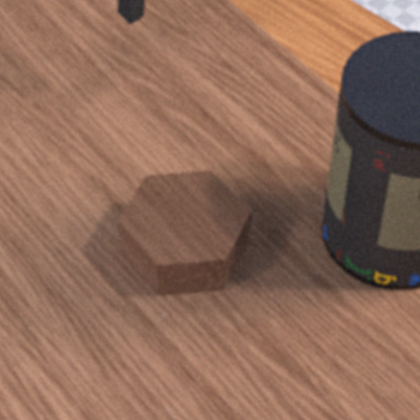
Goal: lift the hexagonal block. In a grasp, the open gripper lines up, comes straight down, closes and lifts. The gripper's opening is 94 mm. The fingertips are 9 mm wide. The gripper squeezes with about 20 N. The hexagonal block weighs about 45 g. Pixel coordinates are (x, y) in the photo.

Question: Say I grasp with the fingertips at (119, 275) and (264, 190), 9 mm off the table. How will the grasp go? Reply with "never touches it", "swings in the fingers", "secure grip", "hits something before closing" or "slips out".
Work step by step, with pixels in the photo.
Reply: Way in: clear.
The fingers overlap it by 16 mm from their tips.
Width at the pads: 58 mm
Once gripped, the pads press on it head-on.
Weight: about 45 g
Center of mass: (184, 232), 0 mm horizontally from the middle of where it's gripped
The pads can hold that.
Answer: secure grip
